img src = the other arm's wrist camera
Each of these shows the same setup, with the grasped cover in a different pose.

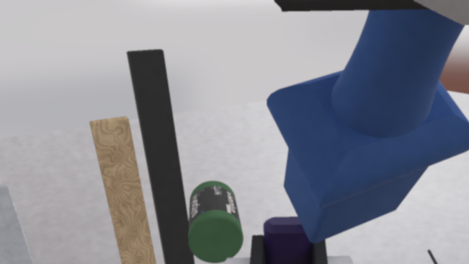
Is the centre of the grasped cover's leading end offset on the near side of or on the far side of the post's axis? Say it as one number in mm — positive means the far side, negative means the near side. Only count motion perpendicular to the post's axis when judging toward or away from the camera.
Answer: 0
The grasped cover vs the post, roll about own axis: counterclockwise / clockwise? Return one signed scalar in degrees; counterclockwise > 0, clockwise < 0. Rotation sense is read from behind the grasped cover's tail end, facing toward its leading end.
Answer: 24
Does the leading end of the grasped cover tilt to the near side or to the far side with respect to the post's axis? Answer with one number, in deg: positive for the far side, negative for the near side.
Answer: 27
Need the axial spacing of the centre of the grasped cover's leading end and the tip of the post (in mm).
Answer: 5 mm

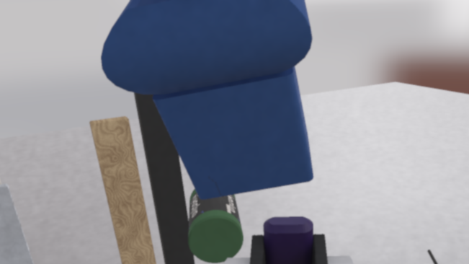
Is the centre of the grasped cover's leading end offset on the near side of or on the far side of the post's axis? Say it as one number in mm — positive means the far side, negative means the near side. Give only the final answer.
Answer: -3
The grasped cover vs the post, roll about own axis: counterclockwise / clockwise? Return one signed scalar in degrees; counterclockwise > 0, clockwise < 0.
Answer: 2
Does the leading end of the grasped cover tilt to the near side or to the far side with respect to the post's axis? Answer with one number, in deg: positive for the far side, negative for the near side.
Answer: 6
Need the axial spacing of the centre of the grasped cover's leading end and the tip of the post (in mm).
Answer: 13 mm

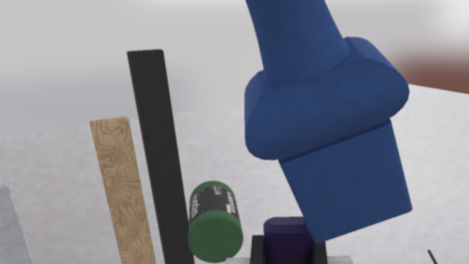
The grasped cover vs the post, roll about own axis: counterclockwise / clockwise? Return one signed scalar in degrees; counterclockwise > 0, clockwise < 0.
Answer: 5
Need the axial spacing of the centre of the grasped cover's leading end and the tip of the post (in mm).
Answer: 4 mm

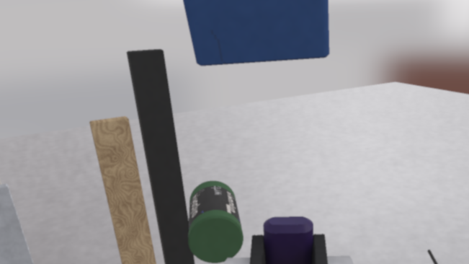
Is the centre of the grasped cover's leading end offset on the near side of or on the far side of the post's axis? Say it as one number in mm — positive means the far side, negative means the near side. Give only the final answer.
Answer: 0
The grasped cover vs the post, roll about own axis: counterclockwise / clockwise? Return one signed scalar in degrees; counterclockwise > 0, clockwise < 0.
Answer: -1
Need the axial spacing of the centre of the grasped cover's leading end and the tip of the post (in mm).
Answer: 29 mm

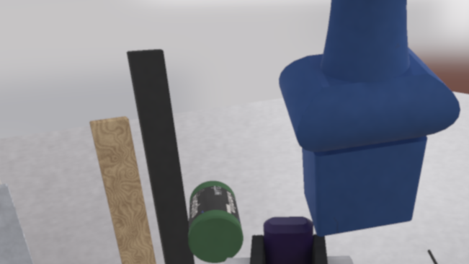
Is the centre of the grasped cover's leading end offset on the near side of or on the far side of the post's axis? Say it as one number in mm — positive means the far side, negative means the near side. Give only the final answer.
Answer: 2
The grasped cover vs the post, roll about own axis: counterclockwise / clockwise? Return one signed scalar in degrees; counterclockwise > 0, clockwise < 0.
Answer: 9
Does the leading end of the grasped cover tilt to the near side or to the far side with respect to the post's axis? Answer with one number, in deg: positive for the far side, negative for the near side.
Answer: 5
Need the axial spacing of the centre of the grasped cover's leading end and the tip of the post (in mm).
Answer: 2 mm

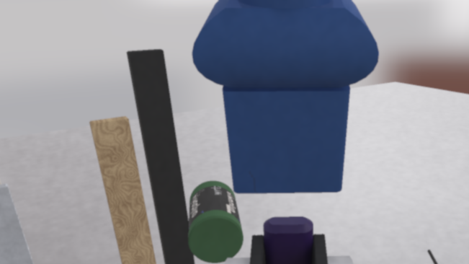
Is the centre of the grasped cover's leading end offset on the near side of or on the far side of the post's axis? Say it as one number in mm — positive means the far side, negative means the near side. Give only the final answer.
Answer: 0
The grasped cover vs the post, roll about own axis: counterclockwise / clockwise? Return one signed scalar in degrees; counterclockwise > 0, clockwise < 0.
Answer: 0
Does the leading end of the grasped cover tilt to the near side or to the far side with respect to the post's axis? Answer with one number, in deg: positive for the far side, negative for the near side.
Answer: 0
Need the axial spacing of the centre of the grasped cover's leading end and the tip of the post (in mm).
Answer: 10 mm

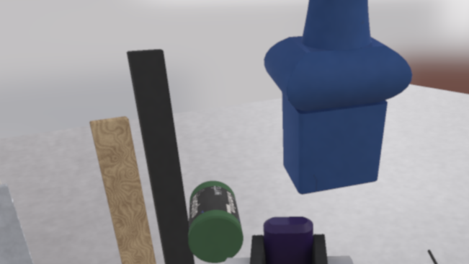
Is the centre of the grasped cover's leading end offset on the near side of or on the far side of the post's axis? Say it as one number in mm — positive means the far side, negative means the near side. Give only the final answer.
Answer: 14
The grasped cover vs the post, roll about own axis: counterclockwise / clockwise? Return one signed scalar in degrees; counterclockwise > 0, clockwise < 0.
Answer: 16
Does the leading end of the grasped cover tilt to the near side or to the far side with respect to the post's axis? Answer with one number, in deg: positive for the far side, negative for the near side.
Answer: -2
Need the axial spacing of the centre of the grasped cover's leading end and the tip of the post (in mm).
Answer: 0 mm

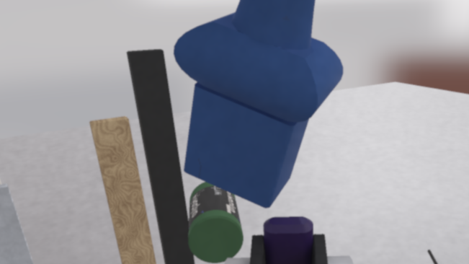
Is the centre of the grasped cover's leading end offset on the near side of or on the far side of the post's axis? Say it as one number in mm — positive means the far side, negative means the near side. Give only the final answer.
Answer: 7
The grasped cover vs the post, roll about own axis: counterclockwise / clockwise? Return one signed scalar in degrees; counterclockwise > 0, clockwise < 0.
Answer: -21
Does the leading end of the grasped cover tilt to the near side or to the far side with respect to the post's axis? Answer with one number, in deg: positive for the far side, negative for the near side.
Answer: 2
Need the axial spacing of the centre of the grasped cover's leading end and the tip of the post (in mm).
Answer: 5 mm
